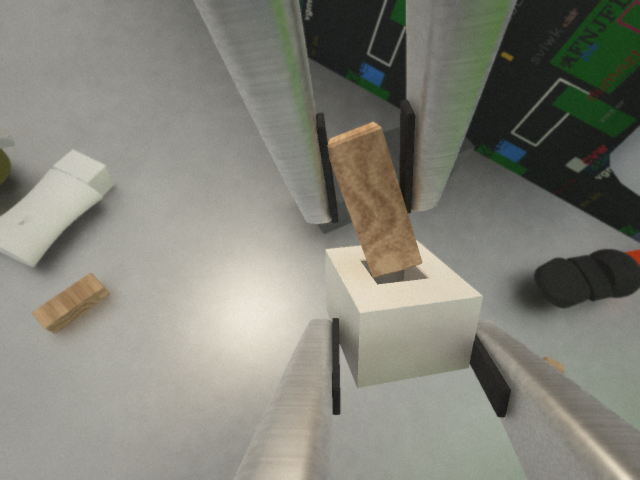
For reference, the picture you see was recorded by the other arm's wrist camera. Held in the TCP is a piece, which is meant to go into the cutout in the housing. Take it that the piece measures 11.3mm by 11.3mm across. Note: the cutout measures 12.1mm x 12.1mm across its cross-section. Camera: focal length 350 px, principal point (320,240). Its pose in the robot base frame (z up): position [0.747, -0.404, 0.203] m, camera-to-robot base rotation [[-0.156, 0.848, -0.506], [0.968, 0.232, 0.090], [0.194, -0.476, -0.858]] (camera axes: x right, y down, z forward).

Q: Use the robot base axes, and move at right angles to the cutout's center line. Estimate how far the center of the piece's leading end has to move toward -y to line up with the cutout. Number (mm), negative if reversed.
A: +0.2
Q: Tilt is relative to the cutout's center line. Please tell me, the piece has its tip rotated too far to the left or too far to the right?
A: Too far to the right.
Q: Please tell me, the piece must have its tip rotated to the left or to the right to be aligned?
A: To the left.
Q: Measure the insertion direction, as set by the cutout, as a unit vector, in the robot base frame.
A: [0.58, 0.26, -0.77]
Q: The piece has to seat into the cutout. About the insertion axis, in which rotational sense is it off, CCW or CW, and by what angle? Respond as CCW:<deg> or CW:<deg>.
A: CW:15
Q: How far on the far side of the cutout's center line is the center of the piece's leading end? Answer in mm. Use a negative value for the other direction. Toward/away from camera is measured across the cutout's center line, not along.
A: -0.2
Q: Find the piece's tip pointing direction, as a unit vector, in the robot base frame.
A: [0.51, 0.58, -0.63]
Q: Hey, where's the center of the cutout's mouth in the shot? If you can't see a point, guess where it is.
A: (393,268)
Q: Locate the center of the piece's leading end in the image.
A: (394,261)
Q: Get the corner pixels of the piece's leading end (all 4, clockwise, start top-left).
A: (372,258), (411,246), (419,264), (376,277)
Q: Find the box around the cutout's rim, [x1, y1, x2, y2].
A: [360, 255, 428, 284]
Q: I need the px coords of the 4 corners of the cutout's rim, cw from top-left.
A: (360,260), (405,255), (428,277), (377,284)
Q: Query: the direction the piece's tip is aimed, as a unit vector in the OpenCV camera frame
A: [0.36, 0.87, 0.34]
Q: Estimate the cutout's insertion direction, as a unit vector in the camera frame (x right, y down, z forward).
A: [0.01, 0.92, 0.39]
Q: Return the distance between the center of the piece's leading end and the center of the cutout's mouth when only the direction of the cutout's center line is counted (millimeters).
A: 2.0 mm
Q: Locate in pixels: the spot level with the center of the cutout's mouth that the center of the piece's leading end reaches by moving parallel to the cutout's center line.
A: (394,268)
